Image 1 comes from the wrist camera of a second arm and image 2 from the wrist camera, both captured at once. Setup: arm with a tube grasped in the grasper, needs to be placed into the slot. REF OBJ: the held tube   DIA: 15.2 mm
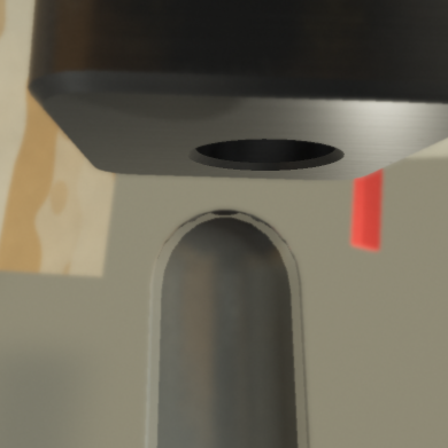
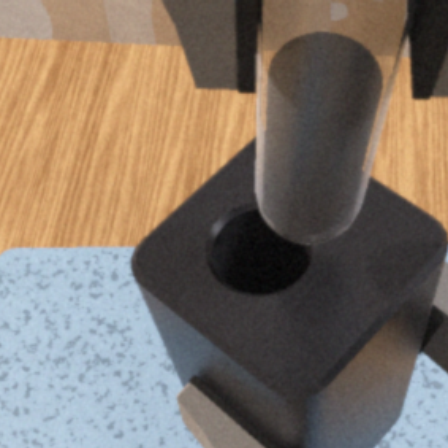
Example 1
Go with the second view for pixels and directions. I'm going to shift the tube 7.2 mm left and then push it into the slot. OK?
No. Swing the tube's rear end 5 degrees left and 6 degrees farther from the camera, pivoting on its tip. Then make that move, and slide it straight in.
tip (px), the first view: (224, 212)
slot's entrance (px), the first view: (264, 157)
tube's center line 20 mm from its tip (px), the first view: (226, 420)
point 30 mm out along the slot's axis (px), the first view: (263, 429)
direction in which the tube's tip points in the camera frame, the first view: [0.01, -0.95, 0.30]
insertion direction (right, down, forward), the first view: [0.03, -0.98, 0.17]
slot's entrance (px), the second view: (261, 247)
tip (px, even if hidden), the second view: (305, 217)
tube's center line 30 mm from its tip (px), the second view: (326, 73)
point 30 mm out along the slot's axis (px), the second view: (243, 105)
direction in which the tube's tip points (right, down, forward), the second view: [-0.03, 0.31, 0.95]
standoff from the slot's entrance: 7.2 mm
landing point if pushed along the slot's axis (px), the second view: (306, 244)
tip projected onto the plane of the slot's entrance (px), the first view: (225, 145)
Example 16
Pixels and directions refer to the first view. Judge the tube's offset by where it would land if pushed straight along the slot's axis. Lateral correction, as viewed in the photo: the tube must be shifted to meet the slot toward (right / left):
Right
